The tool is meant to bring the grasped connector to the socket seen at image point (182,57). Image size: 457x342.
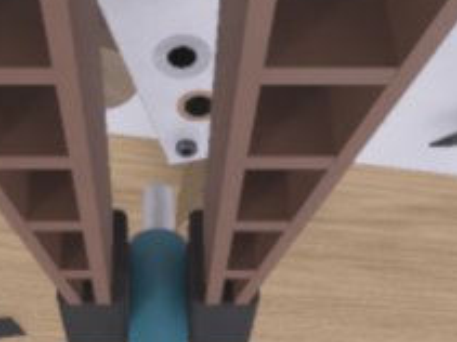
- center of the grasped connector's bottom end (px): (158, 189)
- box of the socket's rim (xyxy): [166, 45, 197, 68]
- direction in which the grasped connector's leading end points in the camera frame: [0.00, -0.90, 0.44]
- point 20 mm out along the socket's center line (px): (183, 139)
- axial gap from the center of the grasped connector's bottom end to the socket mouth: 32 mm
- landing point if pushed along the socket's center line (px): (158, 49)
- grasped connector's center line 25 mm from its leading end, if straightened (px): (158, 318)
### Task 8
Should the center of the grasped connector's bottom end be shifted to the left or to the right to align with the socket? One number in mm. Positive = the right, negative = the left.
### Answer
5
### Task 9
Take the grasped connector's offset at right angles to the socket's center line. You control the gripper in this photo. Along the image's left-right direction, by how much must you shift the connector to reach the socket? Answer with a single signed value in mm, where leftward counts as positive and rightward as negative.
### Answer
-5 mm
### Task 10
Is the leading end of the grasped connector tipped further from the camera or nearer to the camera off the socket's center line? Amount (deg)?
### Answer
0°
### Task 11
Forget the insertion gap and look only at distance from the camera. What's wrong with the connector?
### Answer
Too close to the camera.
